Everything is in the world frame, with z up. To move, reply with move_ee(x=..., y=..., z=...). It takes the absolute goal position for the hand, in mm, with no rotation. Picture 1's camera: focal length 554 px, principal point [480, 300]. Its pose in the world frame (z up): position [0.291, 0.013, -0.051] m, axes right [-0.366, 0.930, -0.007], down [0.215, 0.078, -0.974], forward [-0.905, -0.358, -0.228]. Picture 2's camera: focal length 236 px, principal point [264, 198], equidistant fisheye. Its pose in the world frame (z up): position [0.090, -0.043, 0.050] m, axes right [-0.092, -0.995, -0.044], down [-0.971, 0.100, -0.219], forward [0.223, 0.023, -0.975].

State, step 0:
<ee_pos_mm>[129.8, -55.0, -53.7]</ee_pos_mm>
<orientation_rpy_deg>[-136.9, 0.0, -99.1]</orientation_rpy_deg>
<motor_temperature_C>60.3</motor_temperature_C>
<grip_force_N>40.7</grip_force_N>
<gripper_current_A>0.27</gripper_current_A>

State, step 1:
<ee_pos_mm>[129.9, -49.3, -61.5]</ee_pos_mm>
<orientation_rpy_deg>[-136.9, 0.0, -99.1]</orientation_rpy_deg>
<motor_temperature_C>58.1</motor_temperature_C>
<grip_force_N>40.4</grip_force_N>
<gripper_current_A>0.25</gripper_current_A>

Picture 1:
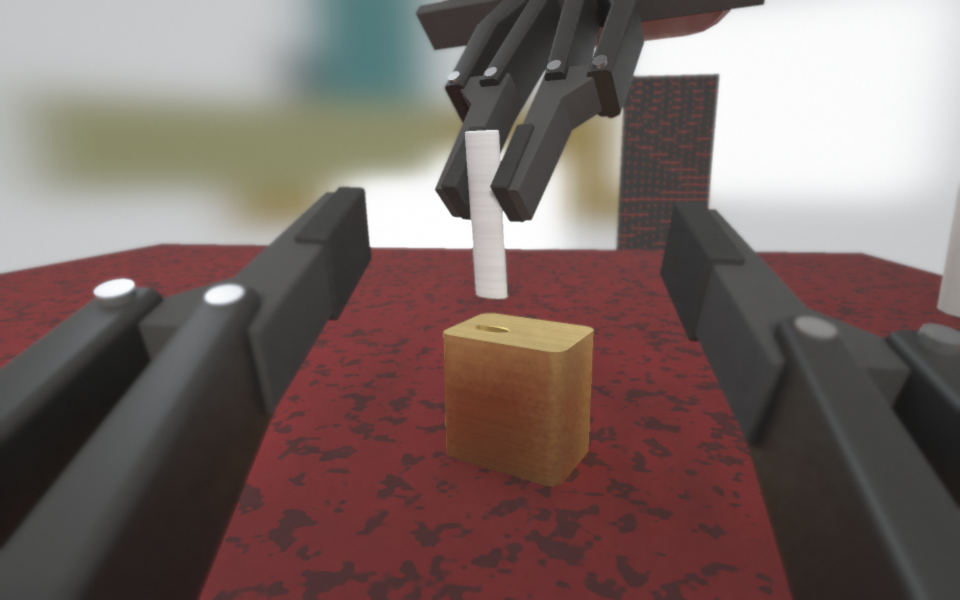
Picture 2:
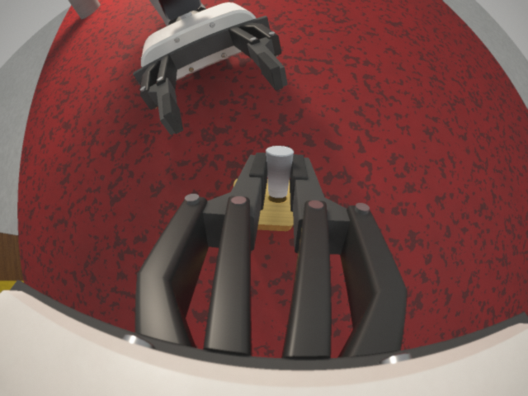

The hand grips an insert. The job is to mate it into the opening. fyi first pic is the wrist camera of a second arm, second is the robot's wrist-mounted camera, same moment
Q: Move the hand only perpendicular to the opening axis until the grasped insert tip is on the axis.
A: move_ee(x=129.7, y=-49.3, z=-61.5)

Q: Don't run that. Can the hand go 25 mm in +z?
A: move_ee(x=129.9, y=-49.3, z=-36.5)
